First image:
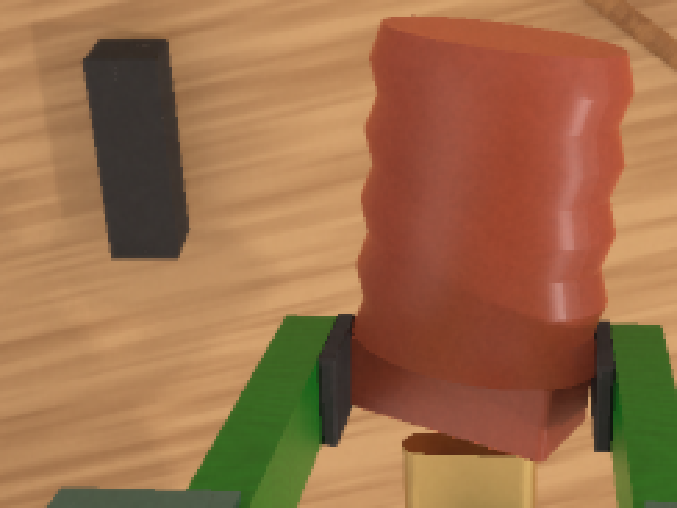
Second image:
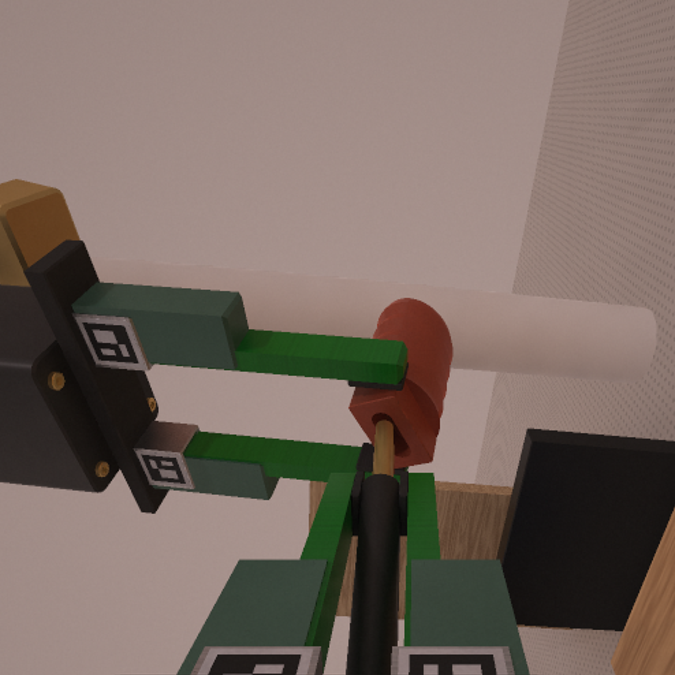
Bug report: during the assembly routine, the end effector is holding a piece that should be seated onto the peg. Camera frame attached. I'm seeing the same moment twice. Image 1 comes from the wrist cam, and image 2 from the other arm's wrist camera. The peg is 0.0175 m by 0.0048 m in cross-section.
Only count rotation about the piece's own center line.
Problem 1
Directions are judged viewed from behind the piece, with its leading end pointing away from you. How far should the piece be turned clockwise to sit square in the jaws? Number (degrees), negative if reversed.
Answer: -23.2
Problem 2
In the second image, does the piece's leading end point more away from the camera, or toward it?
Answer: toward
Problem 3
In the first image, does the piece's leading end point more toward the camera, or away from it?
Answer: away
